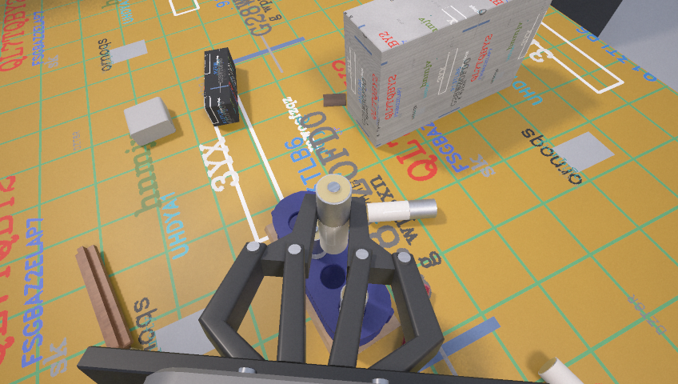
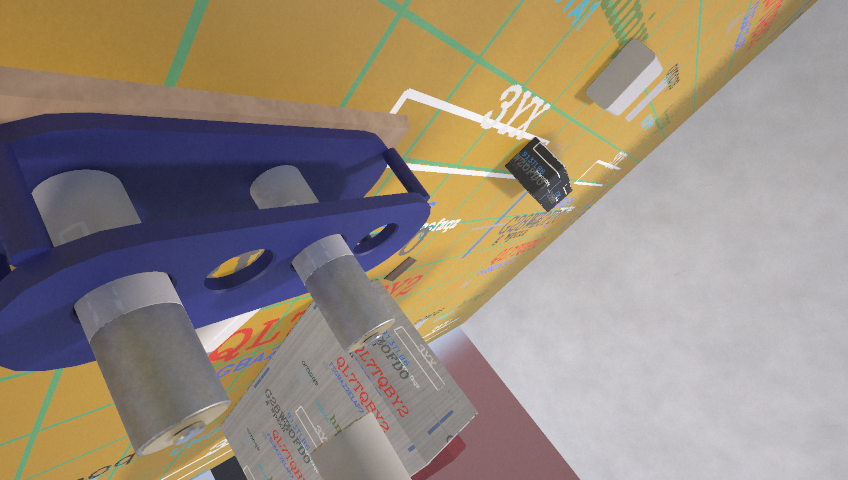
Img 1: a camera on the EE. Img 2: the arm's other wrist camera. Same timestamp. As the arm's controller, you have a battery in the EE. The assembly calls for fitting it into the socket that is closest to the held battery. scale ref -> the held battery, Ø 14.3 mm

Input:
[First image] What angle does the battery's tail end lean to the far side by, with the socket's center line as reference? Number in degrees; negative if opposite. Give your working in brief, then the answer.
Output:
Tip at (333, 241)
50 mm back along its center line: (333, 188)
If it were straight, that would be at (333, 187)
The difference has a component of 1.1 px to the near side
At about 2.14 px/mm, that's 1.1 / 2.14 = 0.5 mm
Its tail end leans asin(0.5 / 50) = 1° that way, so its tip points to the far side
So: -1
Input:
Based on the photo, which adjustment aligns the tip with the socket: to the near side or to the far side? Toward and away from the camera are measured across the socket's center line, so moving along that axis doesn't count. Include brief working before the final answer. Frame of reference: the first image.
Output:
The first image: tip at (333, 241), socket at (333, 276)
The second image: tip at (340, 430), socket at (241, 271)
Let g be the gap along the axis, d the offset away from the first image's camera, and s the offset to the right in the first image
s ≈ 0.4 mm
In the first image it looks 17.2 mm out along the axis: 0.33 g + 0.95 d = 17.2
In the second image it looks 37.8 mm out along the axis: 0.92 g + 0.35 d + 0.19 s = 37.8
Solving: g = 39.3 mm, d = 4.4 mm
So: Near side
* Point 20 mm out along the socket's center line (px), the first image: (333, 264)
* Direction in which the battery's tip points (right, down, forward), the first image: [-0.01, 0.54, 0.84]
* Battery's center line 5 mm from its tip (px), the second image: (353, 453)
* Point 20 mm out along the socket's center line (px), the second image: (285, 350)
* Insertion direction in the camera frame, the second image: [-0.56, -0.79, 0.26]
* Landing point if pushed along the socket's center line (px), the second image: (252, 274)
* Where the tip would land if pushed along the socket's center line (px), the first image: (333, 268)
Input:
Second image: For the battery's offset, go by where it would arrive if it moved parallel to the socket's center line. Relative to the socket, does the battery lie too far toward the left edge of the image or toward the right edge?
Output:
It lies too far toward the right edge.
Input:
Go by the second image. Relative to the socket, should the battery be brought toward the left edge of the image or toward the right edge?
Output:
It should be brought toward the left edge.
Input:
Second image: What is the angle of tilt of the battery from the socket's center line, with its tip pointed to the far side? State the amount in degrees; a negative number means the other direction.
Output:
1
